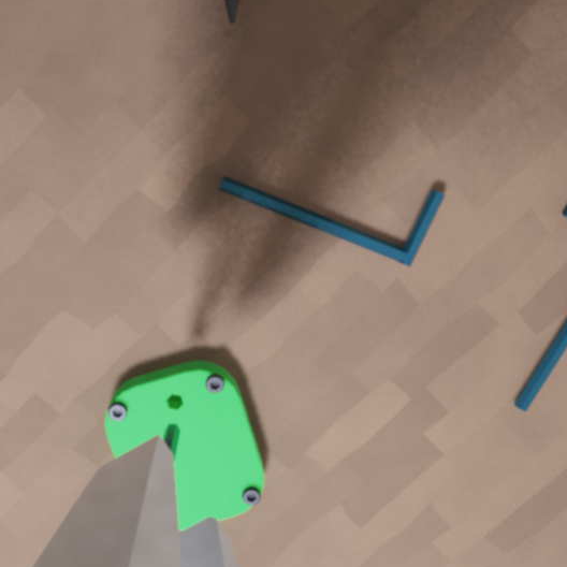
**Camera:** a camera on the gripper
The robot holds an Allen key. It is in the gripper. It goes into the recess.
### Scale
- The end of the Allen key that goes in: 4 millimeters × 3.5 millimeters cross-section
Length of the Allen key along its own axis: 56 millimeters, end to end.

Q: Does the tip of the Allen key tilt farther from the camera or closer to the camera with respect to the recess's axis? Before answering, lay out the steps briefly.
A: If it were straight, the Allen key would be seen about 27° from end-on
It's seen about 20° from end-on
Its rear end leans 27 - 20 = 7° closer to the camera, so its tip points farther from the camera
Final answer: farther
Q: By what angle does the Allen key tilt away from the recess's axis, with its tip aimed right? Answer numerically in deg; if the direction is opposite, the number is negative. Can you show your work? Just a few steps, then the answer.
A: Tip at (172, 429)
10 mm back along its center line: (169, 444)
If it were straight, that would be at (171, 449)
The difference has a component of 2.2 px left
At about 4.19 px/mm, that's 2.2 / 4.19 = 0.5 mm
Its rear end leans asin(0.5 / 10) = 3° that way, so its tip points right
Final answer: 3
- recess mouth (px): (175, 402)
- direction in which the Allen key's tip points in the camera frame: [0.04, -0.11, 0.99]
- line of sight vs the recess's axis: 25 degrees
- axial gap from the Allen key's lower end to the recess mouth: 16.9 mm
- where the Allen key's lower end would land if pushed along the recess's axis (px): (174, 401)
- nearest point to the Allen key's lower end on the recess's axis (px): (172, 430)
